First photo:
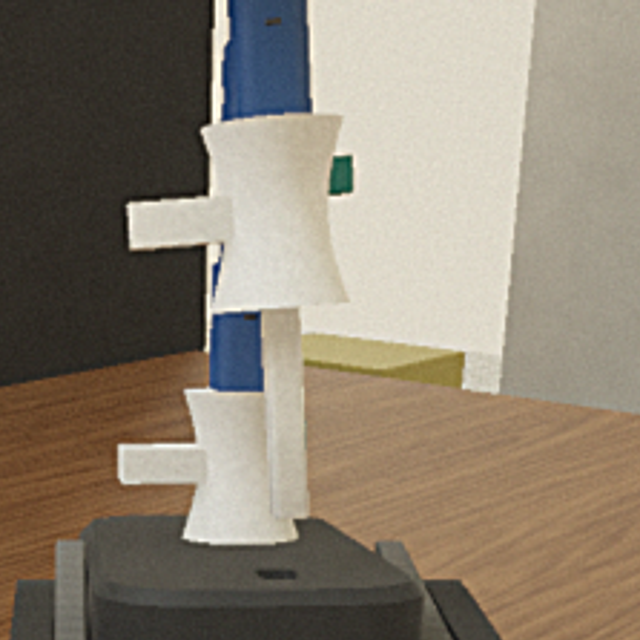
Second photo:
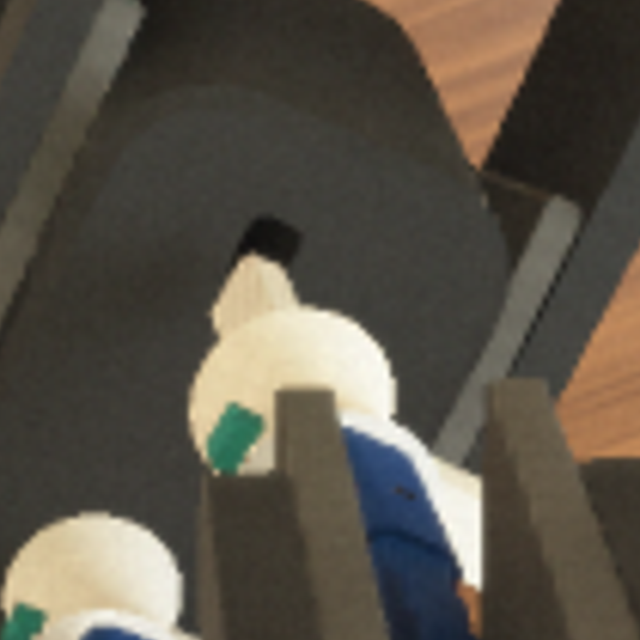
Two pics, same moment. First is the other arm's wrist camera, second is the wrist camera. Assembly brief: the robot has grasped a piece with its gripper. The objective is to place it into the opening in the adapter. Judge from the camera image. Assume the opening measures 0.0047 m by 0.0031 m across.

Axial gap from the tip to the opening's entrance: 4.2 mm

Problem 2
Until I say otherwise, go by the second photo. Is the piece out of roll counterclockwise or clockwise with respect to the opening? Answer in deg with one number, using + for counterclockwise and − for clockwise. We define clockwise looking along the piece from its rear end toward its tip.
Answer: -3
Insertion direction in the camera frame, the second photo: [-0.01, -0.46, 0.89]
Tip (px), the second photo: (247, 293)
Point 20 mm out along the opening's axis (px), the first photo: (283, 295)
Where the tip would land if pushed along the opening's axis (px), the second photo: (240, 266)

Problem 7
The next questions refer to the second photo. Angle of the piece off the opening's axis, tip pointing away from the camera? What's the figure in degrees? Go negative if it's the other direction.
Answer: -2
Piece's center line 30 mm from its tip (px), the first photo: (270, 87)
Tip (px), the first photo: (289, 516)

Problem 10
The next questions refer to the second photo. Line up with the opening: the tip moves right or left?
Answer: Right

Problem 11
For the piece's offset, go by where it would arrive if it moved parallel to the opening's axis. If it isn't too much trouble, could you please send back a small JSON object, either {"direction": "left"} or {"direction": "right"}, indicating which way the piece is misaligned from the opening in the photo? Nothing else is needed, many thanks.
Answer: {"direction": "left"}
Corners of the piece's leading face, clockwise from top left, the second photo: (245, 249), (287, 269), (248, 335), (207, 316)
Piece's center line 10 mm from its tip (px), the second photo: (276, 365)
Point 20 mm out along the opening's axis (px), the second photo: (299, 396)
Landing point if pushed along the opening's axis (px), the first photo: (287, 572)

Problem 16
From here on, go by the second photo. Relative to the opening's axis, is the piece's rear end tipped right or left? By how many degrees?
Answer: Right, 3°

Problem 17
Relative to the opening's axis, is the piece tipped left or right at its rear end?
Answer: Right
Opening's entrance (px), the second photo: (262, 259)
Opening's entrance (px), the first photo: (277, 574)
